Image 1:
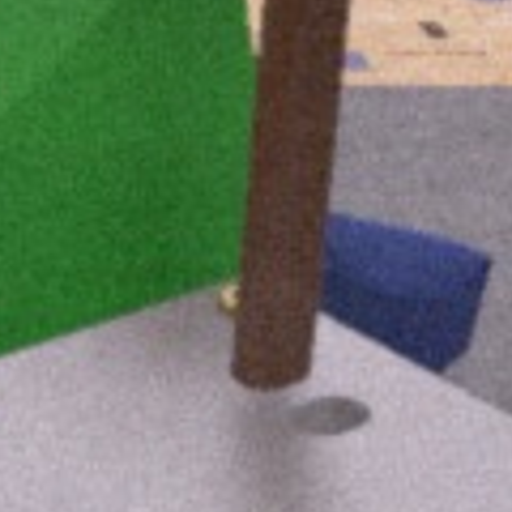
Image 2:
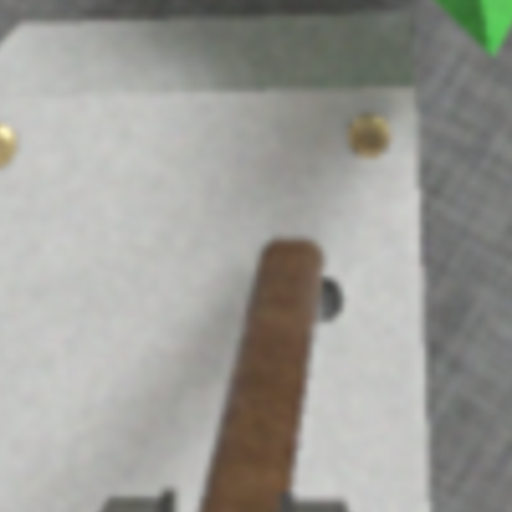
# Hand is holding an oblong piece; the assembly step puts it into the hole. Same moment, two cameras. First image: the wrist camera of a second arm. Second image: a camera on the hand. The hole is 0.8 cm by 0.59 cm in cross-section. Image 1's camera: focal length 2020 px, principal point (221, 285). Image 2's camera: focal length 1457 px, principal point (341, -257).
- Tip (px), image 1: (271, 371)
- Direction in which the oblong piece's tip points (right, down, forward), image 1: [-0.07, 0.87, 0.49]
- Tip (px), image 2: (291, 260)
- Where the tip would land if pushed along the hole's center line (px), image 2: (293, 252)
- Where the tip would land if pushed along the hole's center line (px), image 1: (269, 395)
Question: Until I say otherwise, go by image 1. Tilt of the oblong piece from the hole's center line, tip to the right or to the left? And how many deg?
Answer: Left, 0.8°
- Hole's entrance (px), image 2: (310, 300)
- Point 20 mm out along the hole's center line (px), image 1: (349, 207)
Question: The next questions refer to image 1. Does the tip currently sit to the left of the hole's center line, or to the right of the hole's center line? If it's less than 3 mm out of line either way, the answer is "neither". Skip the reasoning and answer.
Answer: Left
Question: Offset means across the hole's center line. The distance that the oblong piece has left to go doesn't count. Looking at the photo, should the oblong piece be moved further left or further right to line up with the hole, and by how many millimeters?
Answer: Further right, 5.5 mm
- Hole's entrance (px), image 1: (329, 415)
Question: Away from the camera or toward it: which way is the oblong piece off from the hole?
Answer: away
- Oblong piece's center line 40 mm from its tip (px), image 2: (251, 469)
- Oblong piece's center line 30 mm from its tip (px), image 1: (301, 58)
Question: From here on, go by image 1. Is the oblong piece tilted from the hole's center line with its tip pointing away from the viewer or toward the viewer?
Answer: Away
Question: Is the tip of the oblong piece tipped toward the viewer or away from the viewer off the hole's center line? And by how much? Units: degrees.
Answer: Away, 3.1°
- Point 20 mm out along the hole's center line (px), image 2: (301, 385)
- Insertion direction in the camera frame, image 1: [-0.06, 0.90, 0.44]
